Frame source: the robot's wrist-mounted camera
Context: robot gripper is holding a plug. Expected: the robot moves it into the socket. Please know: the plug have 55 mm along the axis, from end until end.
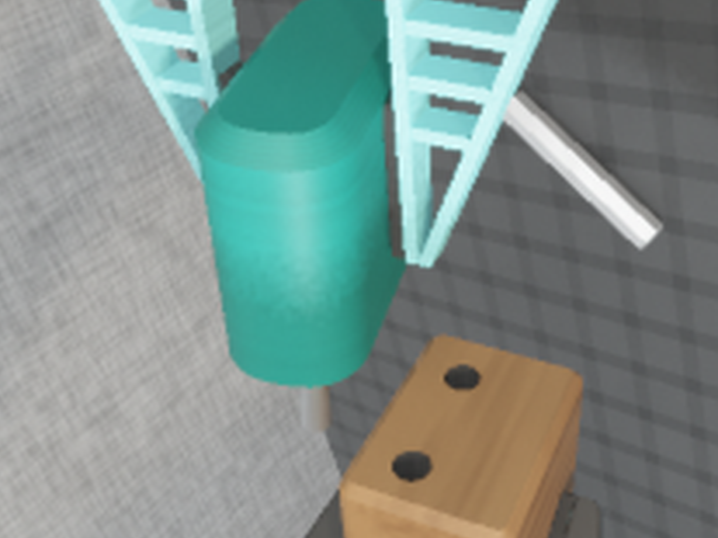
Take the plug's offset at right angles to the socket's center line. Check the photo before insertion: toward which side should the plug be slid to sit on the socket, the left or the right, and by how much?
The right, 14.8 mm
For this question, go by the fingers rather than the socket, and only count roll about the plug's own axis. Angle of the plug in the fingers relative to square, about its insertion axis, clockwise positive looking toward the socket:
-9°
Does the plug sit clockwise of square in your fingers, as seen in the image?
No
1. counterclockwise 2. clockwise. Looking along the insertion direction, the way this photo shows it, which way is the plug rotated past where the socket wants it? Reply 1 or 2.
1
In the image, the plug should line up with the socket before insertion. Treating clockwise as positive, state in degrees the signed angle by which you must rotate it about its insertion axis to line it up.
+9°
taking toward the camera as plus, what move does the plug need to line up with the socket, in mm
+9.4 mm
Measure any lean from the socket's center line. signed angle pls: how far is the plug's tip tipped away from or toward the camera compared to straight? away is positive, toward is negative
+2°
